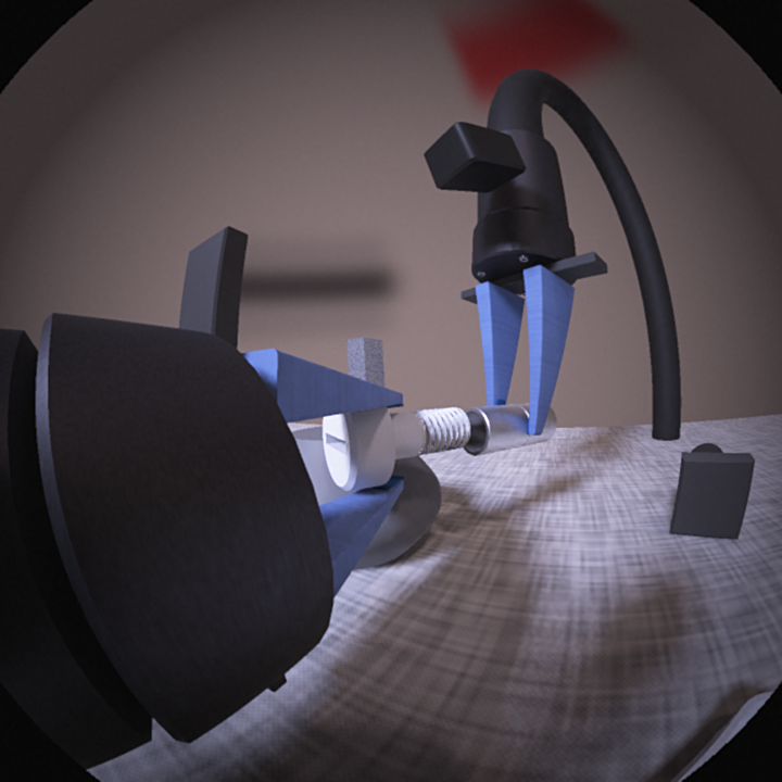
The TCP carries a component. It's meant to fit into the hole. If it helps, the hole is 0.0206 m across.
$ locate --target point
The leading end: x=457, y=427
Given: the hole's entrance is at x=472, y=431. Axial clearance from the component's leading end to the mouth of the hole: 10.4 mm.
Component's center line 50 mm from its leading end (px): x=359, y=440
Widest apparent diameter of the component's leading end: 38 px
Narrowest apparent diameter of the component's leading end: 24 px
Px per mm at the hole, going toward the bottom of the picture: 2.0
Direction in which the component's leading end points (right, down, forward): [0.88, -0.03, 0.47]
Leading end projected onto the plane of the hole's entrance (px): x=473, y=426
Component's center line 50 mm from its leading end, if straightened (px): x=358, y=436
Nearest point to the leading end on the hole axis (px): x=456, y=433
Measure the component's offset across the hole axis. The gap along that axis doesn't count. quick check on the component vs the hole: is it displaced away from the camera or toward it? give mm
toward the camera, 1.5 mm
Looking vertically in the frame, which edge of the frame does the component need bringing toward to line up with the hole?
The bottom edge
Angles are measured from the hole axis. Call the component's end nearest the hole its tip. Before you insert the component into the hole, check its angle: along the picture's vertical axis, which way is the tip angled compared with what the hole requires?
Up
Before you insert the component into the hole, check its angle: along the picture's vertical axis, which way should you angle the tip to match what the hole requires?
Down
